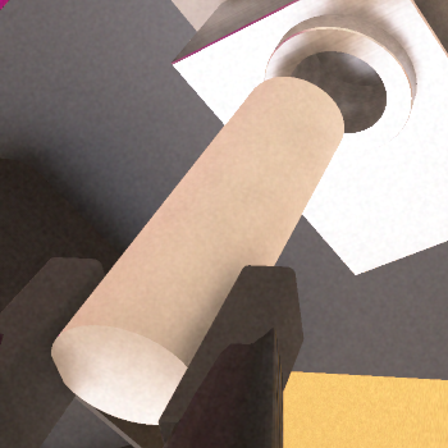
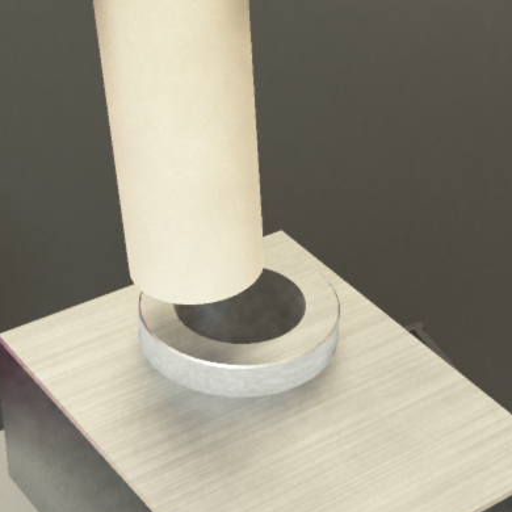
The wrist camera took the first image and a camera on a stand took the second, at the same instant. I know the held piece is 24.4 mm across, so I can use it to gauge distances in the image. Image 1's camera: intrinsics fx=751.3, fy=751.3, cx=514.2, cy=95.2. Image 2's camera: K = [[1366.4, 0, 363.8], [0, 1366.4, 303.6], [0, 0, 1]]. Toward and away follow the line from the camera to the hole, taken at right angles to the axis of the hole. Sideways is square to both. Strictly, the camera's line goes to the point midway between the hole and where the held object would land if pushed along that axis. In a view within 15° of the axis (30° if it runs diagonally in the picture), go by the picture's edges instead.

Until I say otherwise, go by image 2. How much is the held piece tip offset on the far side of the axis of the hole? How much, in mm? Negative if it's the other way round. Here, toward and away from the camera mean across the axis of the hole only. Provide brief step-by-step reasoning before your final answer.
Image 2: tip at [197, 263], hole at [240, 302]
Image 1: tip at [295, 119], hole at [338, 94]
Let g be the gap along the axis, d the offset away from image 2's camera, and s the offset to the right in image 2
s ≈ -8.1 mm
In image 2 it looks 6.8 mm out along the axis: 0.8 g + 0.6 d + 0.01 s = 6.8
In image 1 it looks 9.7 mm out along the axis: 0.58 g - 0.77 d - 0.26 s = 9.7
Solving: g = 10.2 mm, d = -2.2 mm
=> -2.2

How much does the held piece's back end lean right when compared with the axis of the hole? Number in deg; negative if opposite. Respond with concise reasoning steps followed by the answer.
Tip at [197, 263]
30 mm back along its center line: [183, 119]
If it were straight, that would be at [198, 118]
The difference has a component of 15.5 px left
At about 5.99 px/mm, that's 15.5 / 5.99 = 2.6 mm
Its back end leans asin(2.6 / 30) = 5° that way, so its tip points right
=> -5

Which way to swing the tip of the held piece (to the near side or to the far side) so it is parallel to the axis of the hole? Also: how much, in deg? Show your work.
If it were straight, the held piece would be seen about 55° from end-on
It's seen about 55° from end-on
Its back end leans 55 - 55 = 0°
=> 0 deg

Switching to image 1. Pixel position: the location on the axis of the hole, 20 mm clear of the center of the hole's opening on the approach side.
[318, 140]

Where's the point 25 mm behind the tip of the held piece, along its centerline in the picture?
[252, 184]

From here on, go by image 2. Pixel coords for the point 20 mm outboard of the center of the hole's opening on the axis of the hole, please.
[243, 213]

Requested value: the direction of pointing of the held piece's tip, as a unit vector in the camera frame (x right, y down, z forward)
[0.00, 0.79, 0.61]

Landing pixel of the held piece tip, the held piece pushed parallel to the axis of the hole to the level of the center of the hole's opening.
[196, 308]

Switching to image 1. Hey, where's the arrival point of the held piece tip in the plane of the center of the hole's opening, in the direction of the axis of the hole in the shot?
[306, 97]
